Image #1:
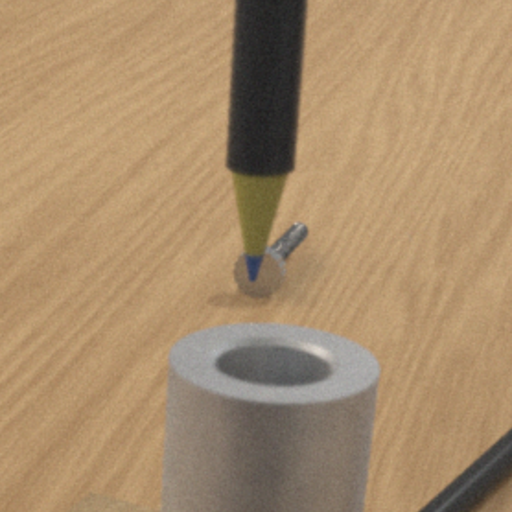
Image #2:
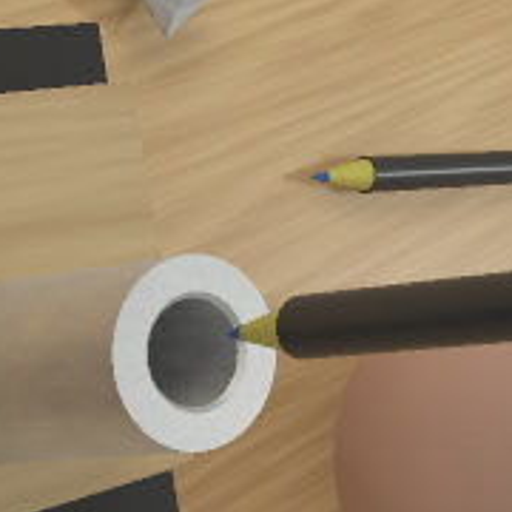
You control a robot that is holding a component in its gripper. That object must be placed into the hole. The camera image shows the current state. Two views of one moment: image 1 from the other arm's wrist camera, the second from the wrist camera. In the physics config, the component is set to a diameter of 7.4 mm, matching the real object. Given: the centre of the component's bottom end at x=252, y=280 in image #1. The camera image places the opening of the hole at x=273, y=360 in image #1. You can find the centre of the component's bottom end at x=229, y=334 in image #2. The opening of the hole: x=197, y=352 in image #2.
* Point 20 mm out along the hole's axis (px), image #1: x=288, y=190
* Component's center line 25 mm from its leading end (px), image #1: x=267, y=53
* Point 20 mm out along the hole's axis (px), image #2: x=309, y=340
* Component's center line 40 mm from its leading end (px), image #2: x=470, y=310
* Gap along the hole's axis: 10 mm
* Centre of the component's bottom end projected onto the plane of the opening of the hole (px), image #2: x=174, y=340
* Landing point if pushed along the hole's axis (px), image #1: x=246, y=365
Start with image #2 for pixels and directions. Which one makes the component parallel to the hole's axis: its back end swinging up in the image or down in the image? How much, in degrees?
0°
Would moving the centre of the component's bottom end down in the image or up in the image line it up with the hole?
Down
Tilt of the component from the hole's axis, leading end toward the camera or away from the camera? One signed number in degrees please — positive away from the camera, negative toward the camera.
2
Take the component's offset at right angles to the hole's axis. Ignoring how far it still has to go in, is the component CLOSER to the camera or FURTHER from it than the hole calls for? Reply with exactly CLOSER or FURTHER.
CLOSER
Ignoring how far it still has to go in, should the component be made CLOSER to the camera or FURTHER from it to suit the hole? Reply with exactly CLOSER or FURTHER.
FURTHER
